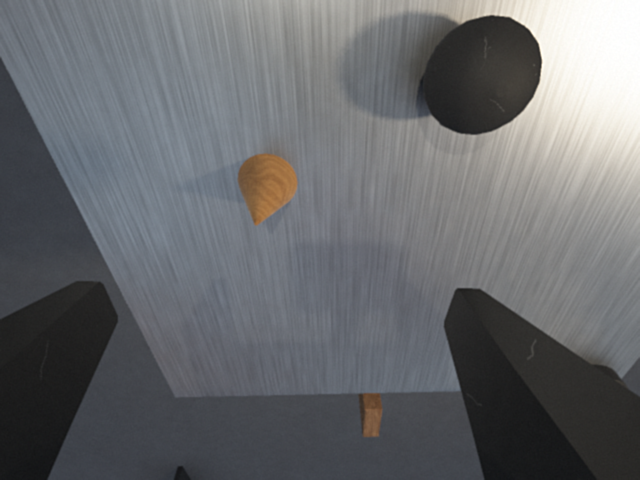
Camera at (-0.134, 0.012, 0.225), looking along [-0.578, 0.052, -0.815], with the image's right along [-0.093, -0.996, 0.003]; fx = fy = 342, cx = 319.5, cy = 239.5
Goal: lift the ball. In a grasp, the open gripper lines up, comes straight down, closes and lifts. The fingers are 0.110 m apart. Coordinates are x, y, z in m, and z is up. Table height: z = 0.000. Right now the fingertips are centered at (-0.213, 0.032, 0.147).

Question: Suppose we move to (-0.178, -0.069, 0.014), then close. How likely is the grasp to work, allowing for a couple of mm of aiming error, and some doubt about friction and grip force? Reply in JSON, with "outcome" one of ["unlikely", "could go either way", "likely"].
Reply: {"outcome": "likely"}

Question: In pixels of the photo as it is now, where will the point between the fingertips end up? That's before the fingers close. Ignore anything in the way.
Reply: (469, 76)
